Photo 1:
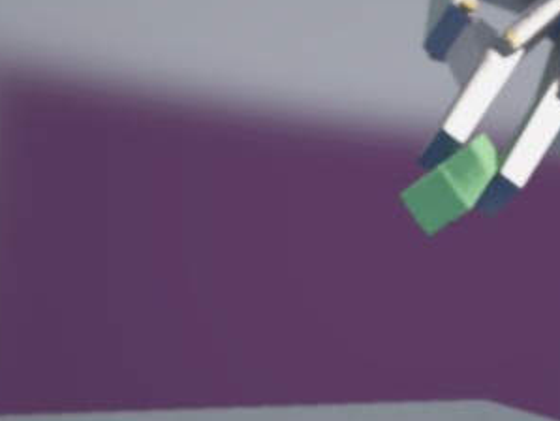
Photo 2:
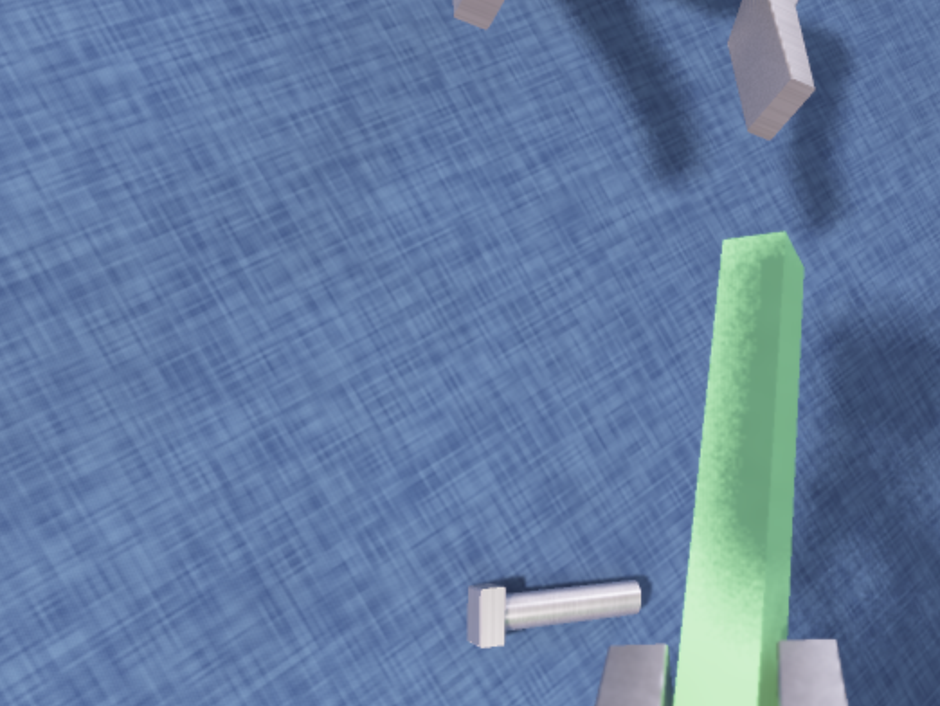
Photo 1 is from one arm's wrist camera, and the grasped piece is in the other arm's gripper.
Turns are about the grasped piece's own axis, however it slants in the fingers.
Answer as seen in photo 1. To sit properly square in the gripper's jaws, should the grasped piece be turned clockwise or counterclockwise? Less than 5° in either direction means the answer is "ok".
counterclockwise

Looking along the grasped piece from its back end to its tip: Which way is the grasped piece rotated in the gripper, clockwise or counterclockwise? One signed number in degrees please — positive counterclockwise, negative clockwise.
+17
